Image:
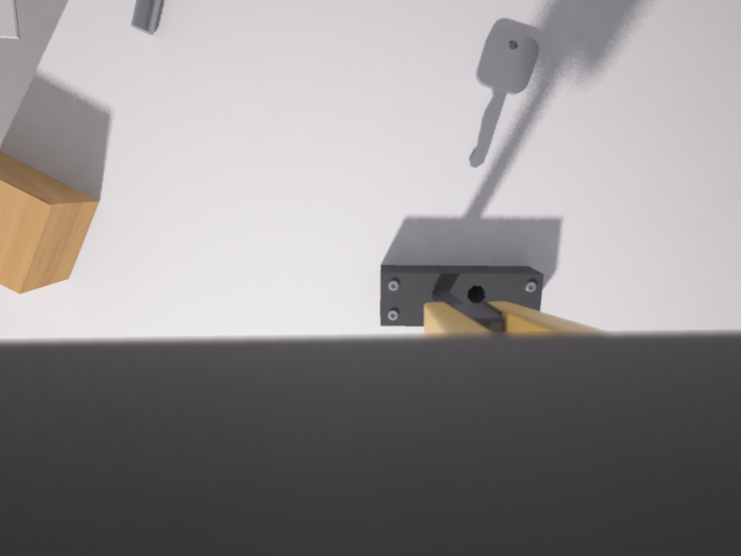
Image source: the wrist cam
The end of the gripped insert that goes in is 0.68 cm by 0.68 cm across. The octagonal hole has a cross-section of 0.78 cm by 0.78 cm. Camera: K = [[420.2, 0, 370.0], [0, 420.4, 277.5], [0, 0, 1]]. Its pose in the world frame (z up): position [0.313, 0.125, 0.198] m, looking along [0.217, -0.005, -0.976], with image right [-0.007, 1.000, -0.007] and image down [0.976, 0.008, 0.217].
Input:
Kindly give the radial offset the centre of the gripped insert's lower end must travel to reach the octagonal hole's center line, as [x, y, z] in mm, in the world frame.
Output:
[0.2, 16.7, 0.0]

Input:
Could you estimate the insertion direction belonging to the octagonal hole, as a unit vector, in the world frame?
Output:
[0.00, 0.00, -1.00]

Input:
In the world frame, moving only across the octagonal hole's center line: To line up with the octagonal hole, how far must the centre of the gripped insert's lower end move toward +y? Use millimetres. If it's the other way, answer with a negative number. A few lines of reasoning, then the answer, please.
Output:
Move to the right ≈ 16.7 mm, along [-0.01, 1.00, 0.00]
Move toward the bottom of the picture ≈ 0.3 mm, along [1.00, 0.01, 0.00]
y: 16.7 × 1.0 + 0.3 × 0.01 = 16.7 mm
Answer: +16.7

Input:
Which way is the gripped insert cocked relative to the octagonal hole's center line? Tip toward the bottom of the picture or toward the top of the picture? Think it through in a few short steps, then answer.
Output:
Tip at (439, 294)
10 mm back along its center line: (443, 298)
If it were straight, that would be at (443, 300)
The difference has a component of 2.4 px toward the top of the picture
At about 2.35 px/mm, that's 2.4 / 2.35 = 1.0 mm
Its rear end leans asin(1.0 / 10) = 6° that way, so its tip points toward the bottom of the picture
Answer: Down
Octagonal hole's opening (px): (477, 294)
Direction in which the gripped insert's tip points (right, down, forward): [0.00, -0.12, 0.99]
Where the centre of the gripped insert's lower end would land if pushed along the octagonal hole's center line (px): (439, 293)
